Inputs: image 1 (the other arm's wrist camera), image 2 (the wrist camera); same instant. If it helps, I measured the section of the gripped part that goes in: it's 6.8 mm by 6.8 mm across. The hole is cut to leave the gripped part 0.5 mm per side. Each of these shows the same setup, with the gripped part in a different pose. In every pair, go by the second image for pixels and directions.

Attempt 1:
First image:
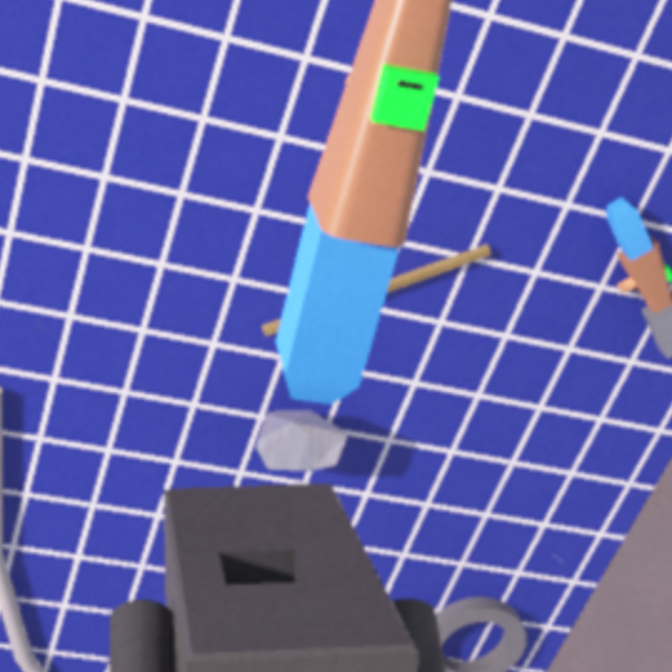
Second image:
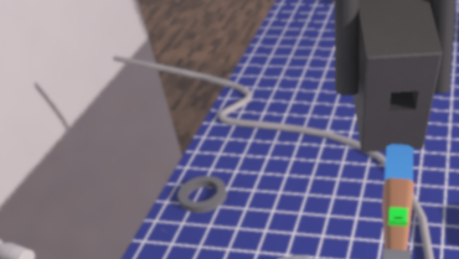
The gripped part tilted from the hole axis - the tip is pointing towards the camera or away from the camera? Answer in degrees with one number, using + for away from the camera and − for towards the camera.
+14.5
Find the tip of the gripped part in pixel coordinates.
(399, 150)

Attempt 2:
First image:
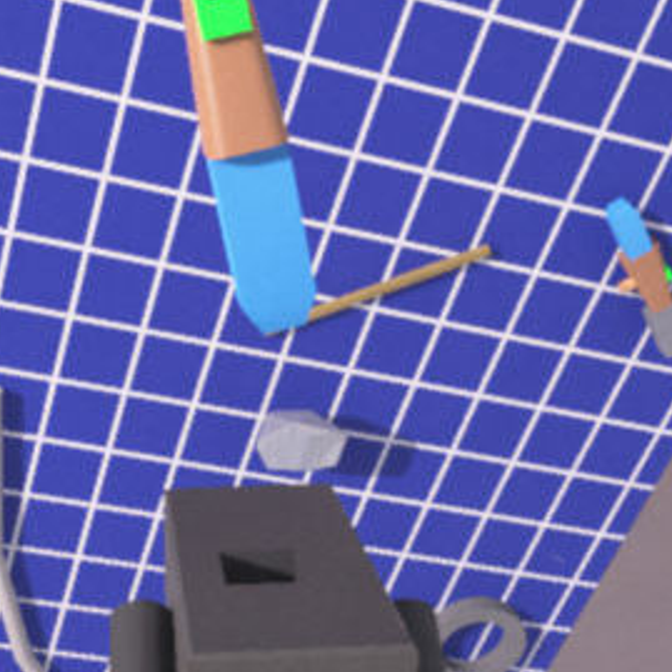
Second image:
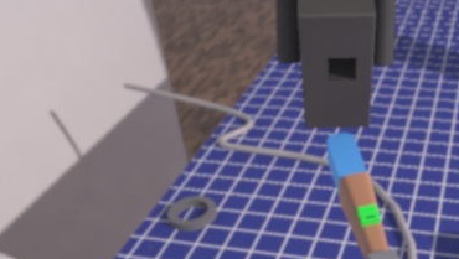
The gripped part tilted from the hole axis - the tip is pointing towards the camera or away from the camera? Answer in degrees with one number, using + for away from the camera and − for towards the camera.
+0.1
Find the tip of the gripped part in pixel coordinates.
(337, 139)

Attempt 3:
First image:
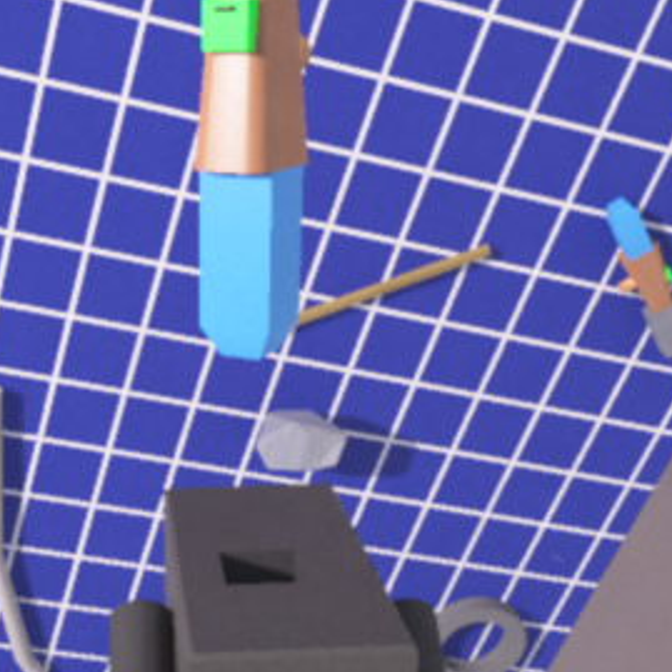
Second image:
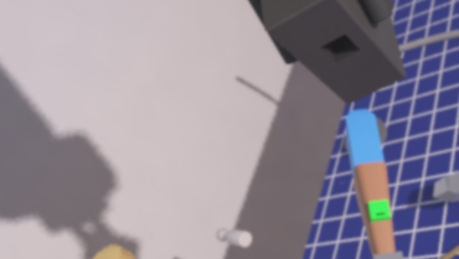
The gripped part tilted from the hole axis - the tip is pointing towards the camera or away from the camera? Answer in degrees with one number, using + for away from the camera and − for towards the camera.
0.0
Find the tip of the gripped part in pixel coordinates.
(358, 114)
